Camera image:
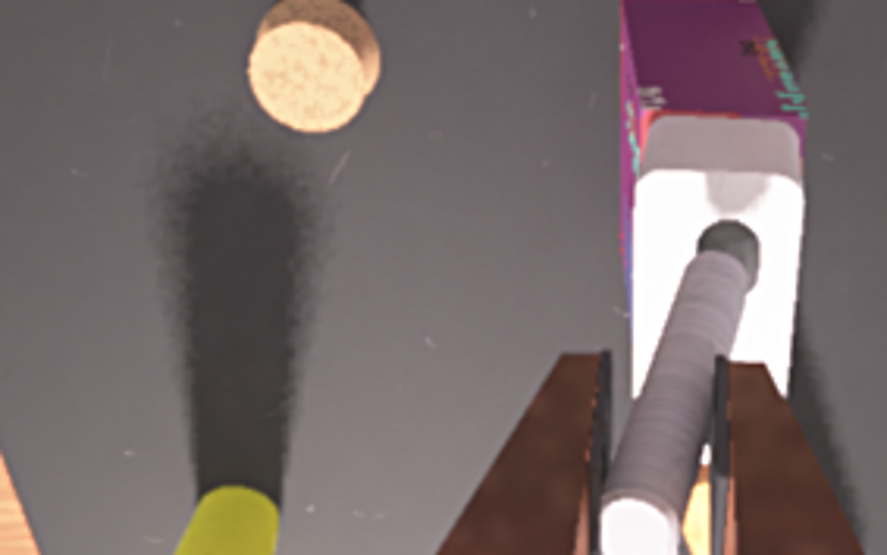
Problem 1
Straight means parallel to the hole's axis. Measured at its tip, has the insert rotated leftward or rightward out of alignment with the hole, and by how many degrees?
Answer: Rightward, 9°

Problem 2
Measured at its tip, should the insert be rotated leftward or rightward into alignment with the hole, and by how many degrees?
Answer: Leftward, 9°

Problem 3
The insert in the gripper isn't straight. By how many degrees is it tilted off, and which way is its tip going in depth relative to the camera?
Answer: 6°, tip toward the camera

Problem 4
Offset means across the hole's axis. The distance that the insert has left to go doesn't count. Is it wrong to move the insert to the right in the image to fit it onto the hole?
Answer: No
